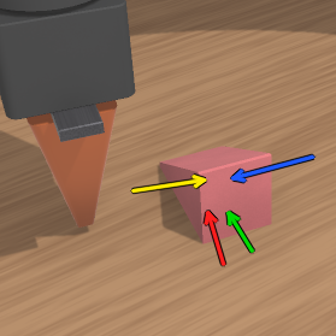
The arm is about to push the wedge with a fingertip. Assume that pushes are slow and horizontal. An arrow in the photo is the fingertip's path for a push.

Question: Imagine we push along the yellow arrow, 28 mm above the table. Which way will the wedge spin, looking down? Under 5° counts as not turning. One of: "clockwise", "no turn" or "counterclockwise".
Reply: counterclockwise
